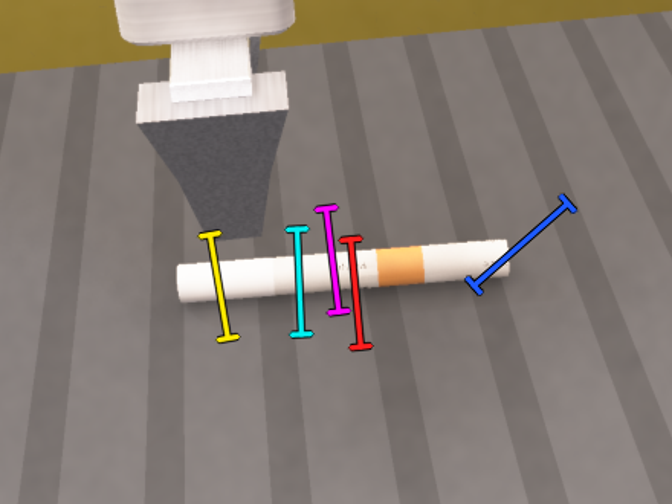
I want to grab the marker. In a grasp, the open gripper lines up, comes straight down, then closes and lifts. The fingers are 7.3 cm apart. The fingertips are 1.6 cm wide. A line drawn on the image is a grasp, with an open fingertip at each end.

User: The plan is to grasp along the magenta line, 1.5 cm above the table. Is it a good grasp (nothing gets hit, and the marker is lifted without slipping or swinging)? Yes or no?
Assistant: No
